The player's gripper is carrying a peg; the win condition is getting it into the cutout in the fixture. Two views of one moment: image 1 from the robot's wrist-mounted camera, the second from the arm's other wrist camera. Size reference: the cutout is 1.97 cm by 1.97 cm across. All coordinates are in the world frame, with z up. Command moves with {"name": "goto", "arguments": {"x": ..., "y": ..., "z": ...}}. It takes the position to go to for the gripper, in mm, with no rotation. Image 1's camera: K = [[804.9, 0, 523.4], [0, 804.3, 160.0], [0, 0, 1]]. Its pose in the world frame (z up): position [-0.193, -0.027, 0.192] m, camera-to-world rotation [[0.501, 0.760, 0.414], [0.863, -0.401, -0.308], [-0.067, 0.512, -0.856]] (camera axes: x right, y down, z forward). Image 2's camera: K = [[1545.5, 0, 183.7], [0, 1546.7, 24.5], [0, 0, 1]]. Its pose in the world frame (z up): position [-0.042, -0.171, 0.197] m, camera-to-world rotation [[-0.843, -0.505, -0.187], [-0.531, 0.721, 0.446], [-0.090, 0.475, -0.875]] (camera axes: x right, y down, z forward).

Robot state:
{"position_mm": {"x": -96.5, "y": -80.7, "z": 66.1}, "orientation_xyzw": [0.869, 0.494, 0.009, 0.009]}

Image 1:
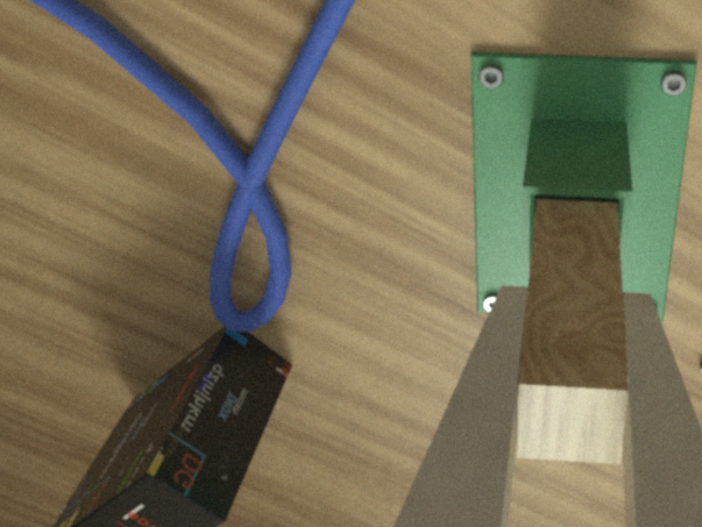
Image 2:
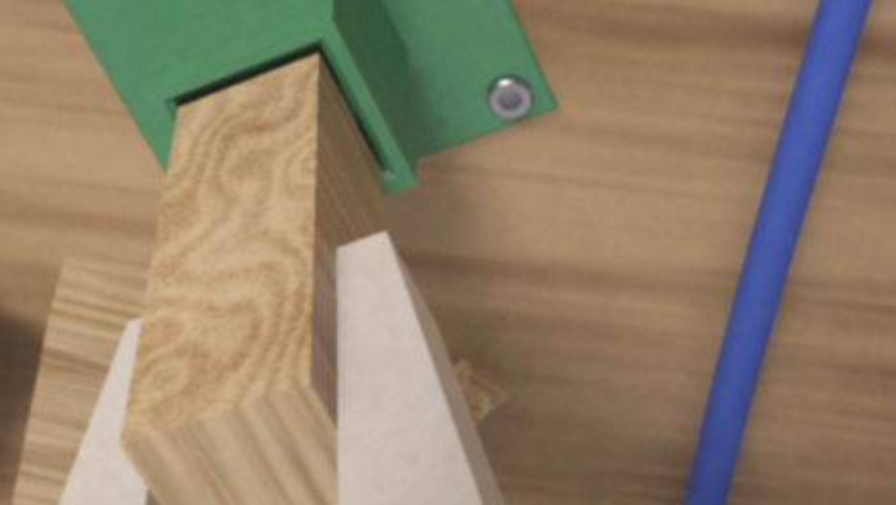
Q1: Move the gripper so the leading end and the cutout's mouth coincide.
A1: {"name": "goto", "arguments": {"x": -96.4, "y": -80.7, "z": 65.9}}
